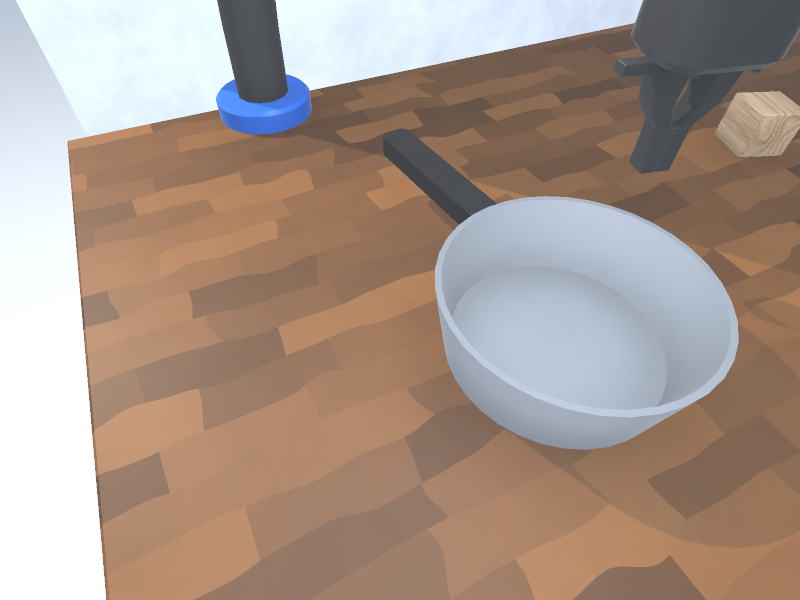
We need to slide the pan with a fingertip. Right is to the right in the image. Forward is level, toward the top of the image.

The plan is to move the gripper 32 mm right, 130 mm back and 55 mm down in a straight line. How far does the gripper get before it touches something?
About 64 mm
